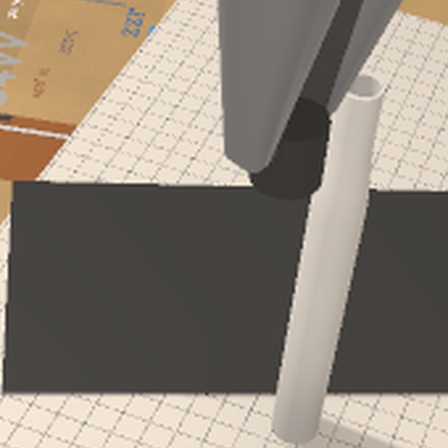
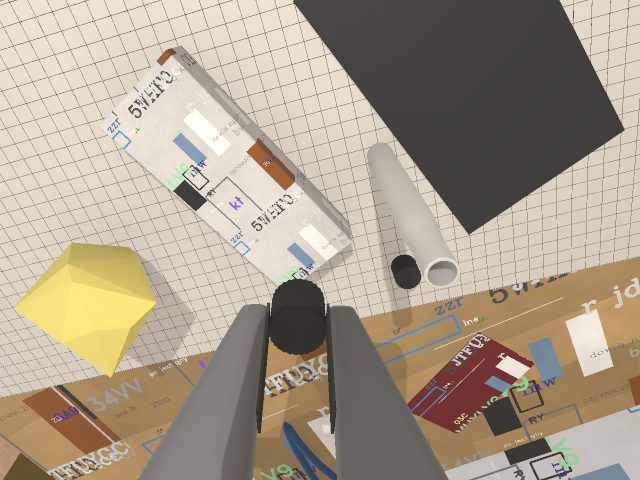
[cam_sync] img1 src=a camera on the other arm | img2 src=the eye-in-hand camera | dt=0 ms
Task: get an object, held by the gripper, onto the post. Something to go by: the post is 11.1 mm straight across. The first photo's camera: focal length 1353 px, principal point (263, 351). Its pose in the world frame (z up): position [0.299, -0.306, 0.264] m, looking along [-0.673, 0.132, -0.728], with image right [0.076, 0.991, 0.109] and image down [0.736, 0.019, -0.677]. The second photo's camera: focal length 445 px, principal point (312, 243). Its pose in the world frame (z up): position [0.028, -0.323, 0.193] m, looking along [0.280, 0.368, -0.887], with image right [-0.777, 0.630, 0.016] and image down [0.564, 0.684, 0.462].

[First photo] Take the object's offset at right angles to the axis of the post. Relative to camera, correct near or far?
Far

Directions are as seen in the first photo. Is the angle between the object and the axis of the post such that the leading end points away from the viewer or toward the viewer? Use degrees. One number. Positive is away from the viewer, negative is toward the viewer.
-1

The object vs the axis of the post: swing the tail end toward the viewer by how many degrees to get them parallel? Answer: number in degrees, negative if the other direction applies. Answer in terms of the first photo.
1

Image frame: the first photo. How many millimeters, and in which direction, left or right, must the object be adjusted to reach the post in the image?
13 mm, right

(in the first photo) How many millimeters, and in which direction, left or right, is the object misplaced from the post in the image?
13 mm, left

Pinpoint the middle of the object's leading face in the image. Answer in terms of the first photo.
(285, 176)

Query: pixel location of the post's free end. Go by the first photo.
(362, 85)

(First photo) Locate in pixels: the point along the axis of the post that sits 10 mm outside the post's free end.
(369, 50)

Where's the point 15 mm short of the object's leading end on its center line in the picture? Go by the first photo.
(292, 119)

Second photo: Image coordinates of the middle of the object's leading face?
(298, 300)

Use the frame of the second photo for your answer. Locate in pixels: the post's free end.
(442, 273)

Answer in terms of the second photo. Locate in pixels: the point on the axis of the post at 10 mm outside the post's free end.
(452, 291)

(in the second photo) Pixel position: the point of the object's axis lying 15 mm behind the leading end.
(297, 331)

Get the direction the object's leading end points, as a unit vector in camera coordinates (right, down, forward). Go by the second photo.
[-0.02, -0.44, 0.90]

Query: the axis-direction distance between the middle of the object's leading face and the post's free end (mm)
4 mm

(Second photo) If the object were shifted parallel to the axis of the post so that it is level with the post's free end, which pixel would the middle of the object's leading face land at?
(298, 294)

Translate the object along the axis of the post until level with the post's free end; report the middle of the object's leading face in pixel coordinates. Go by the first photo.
(283, 189)

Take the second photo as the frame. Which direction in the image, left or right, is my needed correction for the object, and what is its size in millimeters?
Right, 44 mm

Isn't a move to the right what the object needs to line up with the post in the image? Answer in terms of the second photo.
Yes
